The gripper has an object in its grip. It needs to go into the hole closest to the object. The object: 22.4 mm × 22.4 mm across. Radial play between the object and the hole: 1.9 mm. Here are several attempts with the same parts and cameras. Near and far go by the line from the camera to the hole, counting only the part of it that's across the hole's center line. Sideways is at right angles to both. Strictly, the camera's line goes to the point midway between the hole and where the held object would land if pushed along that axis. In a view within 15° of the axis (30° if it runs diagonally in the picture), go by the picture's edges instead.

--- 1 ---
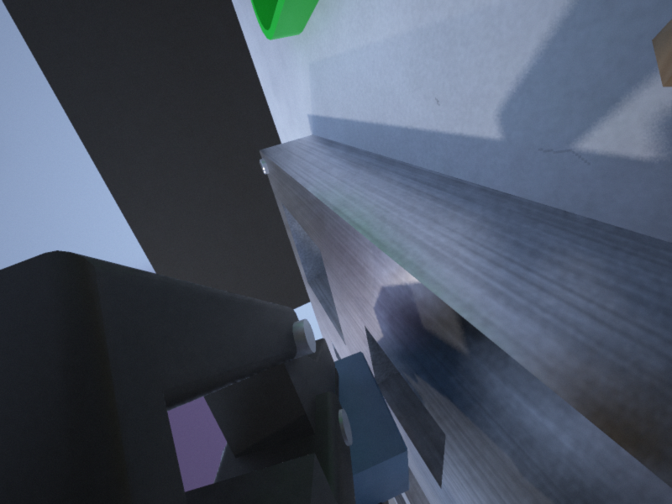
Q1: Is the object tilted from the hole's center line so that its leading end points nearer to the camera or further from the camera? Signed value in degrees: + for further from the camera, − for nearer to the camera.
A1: -2

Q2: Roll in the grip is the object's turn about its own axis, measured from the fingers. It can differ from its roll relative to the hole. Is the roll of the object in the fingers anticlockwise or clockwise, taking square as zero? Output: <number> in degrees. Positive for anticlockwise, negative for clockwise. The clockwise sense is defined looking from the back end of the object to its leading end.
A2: -24

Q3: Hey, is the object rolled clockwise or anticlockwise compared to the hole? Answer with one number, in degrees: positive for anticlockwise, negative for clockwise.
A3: -1

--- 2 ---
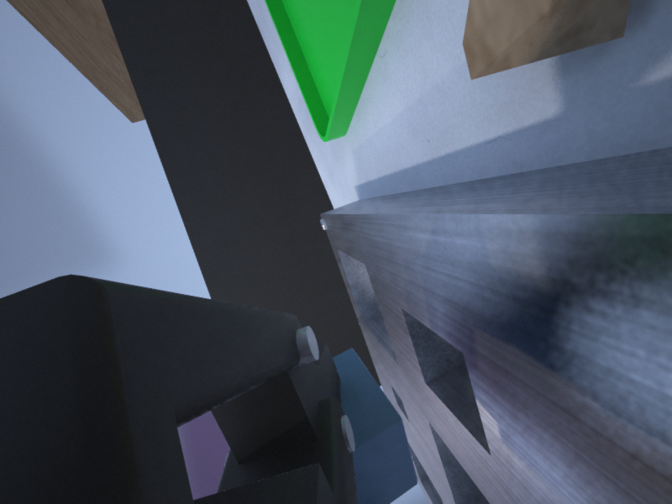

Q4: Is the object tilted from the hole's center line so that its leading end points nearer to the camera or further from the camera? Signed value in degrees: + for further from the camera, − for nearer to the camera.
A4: 4

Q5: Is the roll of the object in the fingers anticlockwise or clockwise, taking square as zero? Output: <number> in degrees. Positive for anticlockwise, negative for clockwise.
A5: -13

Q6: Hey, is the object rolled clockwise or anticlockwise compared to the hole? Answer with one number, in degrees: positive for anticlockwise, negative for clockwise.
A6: -12

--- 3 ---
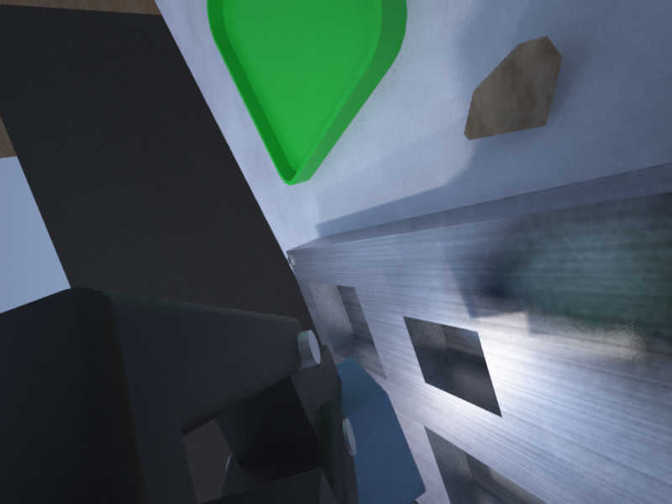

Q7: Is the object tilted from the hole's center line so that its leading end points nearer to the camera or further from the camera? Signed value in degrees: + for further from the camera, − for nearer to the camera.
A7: -12

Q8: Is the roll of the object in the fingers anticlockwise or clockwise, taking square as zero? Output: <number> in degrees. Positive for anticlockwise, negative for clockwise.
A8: 8

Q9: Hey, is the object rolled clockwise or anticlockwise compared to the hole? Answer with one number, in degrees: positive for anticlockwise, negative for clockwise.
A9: 6

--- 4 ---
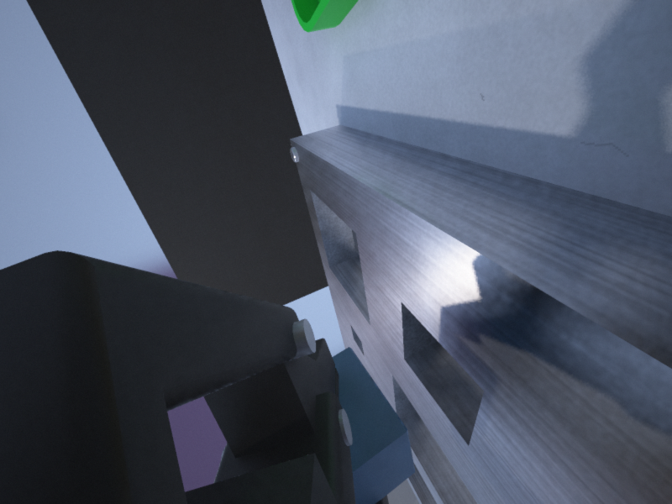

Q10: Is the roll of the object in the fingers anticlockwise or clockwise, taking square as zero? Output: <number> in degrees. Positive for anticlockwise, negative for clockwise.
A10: -24

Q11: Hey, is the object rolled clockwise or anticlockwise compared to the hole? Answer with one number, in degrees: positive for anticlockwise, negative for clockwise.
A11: 2

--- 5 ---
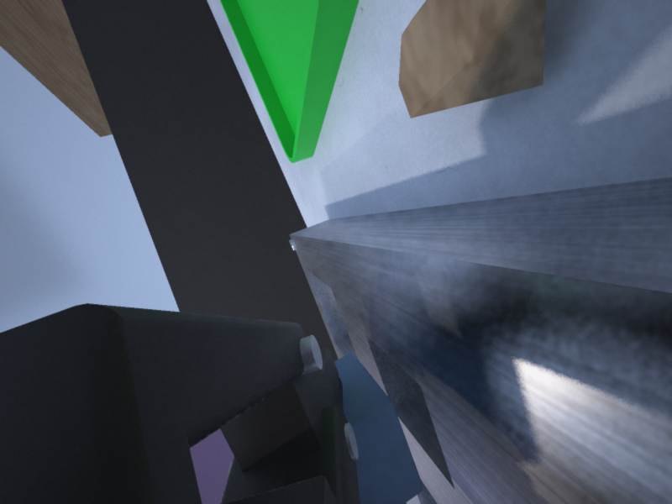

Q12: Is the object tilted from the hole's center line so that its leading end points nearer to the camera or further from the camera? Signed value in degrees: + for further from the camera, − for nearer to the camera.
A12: 0

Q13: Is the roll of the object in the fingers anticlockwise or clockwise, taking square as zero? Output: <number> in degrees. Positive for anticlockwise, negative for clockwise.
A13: 0

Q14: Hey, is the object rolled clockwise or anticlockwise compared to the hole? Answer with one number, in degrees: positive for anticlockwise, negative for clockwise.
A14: 0

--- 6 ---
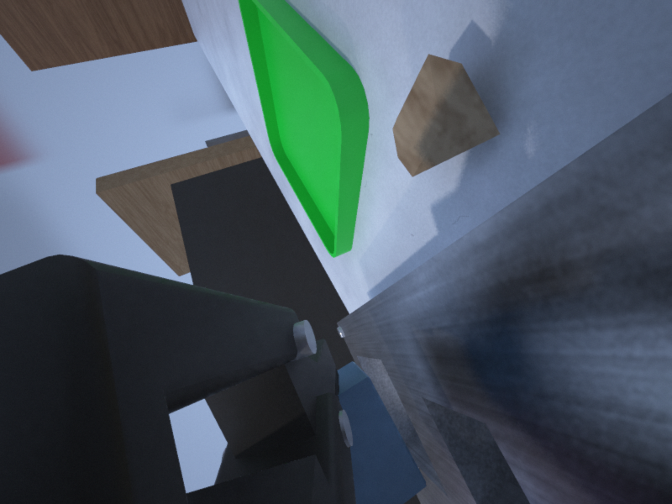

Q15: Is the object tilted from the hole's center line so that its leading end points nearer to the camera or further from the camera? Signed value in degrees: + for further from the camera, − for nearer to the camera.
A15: -5

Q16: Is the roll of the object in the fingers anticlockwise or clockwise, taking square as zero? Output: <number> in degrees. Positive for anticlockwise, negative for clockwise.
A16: 22

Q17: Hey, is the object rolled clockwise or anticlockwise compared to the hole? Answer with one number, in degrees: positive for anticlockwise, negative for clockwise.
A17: -3

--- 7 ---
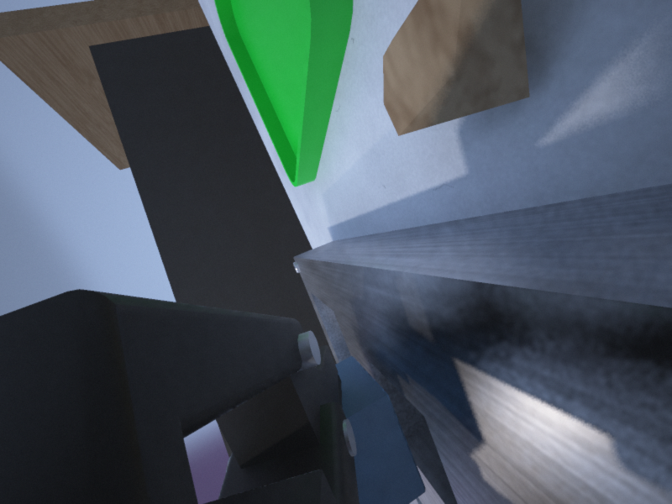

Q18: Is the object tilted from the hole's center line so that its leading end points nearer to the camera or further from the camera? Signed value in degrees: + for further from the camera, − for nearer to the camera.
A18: 0

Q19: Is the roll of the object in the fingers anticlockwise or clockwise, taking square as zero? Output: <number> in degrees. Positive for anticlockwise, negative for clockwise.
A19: 7

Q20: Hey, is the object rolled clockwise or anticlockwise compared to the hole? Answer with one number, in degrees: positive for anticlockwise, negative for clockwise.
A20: 1

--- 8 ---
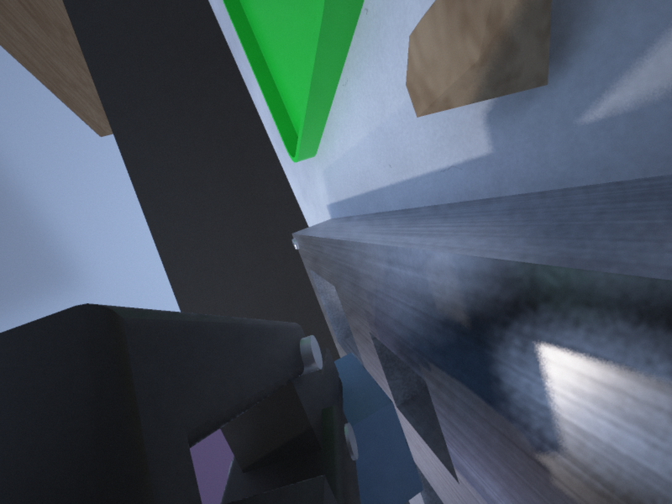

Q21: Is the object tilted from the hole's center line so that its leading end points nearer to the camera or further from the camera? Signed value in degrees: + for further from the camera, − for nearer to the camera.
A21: 0

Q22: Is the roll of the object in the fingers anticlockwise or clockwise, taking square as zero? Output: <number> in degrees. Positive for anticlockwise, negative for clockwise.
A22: 0

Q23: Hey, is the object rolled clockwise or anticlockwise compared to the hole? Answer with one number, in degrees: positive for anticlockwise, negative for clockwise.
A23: 0
